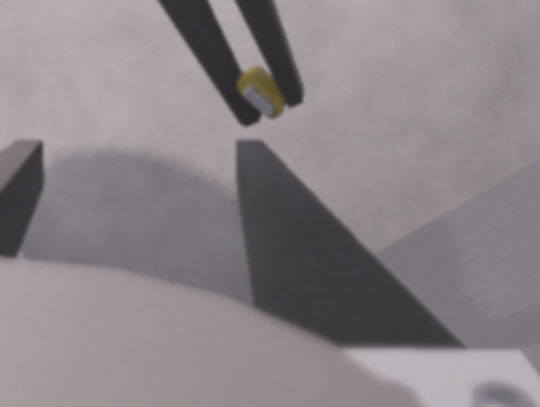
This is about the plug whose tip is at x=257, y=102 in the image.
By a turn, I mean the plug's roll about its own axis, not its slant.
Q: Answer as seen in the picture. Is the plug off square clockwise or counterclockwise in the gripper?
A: counterclockwise
